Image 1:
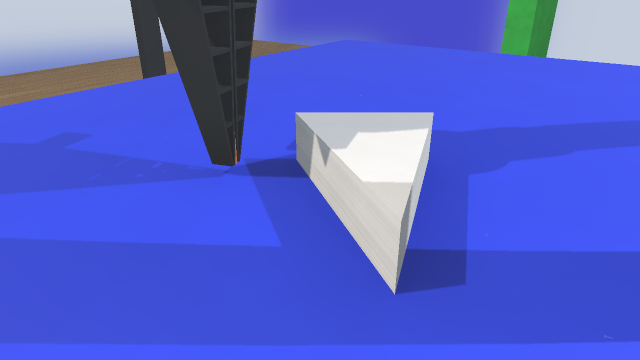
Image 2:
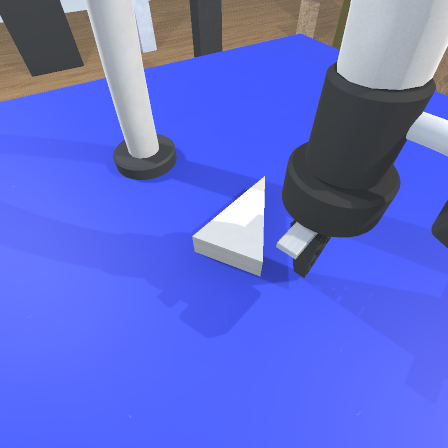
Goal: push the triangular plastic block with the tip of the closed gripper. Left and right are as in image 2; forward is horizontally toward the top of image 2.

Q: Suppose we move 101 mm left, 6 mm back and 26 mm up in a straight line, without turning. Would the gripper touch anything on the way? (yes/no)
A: yes
